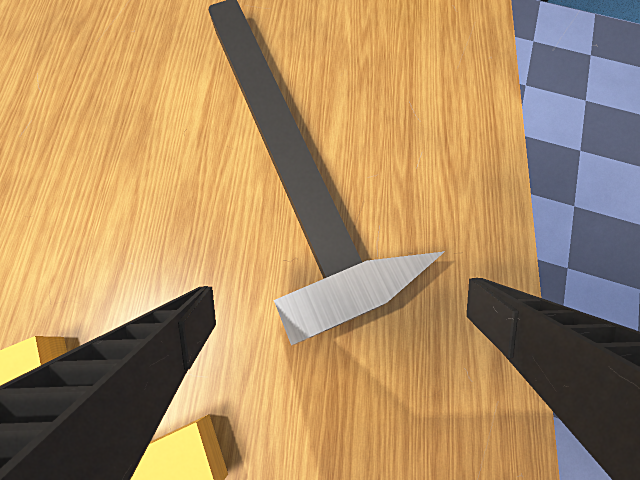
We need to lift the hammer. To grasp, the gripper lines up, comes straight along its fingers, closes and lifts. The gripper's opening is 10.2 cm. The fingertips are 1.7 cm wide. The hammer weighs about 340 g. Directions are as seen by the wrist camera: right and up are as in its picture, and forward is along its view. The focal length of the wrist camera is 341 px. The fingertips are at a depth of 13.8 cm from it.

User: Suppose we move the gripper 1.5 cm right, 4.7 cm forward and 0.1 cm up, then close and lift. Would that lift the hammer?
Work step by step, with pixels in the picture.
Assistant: Open fingertips: (269, 287) and (457, 281)
Their height above the table: 0.8 cm
Way in: clear.
The fingers overlap it by 2.2 cm from their tips.
Width at the pads: 7.4 cm
Once gripped, the pads press on it head-on.
Weight: about 340 g
Center of mass: (337, 270)
The pads can hold that.
Answer: Yes

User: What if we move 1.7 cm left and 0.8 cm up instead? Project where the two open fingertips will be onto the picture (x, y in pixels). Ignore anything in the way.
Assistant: (173, 286) and (426, 278)

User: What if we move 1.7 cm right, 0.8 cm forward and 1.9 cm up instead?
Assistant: (261, 256) and (499, 249)

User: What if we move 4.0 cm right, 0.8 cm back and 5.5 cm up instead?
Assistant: (314, 164) and (582, 157)

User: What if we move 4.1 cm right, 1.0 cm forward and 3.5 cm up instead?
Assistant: (316, 219) and (550, 212)

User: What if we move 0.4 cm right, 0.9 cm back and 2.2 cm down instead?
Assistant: (216, 369) and (486, 360)

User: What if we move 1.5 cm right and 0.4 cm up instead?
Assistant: (251, 295) and (503, 287)

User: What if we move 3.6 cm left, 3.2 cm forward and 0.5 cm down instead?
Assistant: (161, 302) and (367, 295)
